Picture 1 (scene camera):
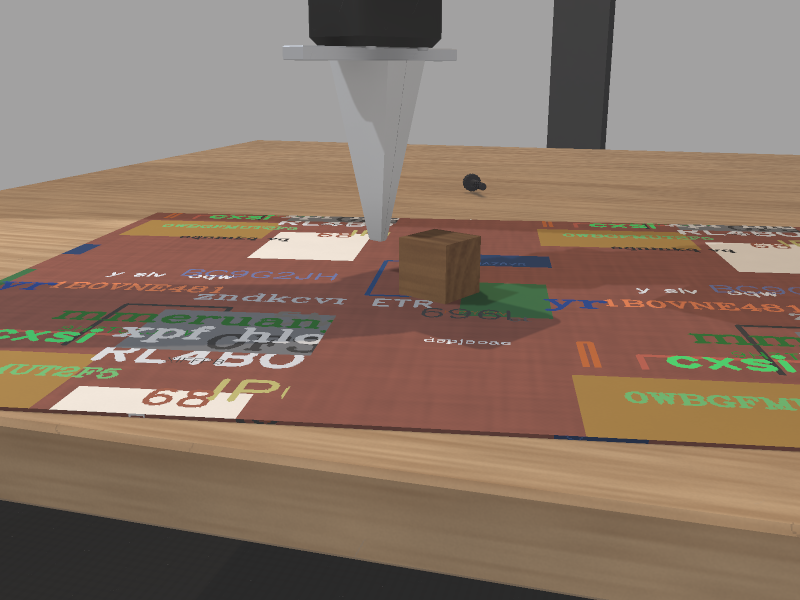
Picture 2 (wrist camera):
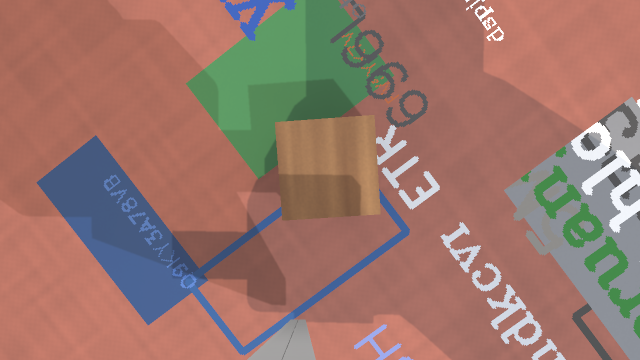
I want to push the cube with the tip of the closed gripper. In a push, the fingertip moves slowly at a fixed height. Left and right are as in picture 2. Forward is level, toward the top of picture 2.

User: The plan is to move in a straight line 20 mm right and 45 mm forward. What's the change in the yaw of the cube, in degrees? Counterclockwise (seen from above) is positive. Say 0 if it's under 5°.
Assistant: 36

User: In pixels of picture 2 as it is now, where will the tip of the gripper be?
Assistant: (368, 181)

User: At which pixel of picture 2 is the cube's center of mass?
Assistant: (328, 166)
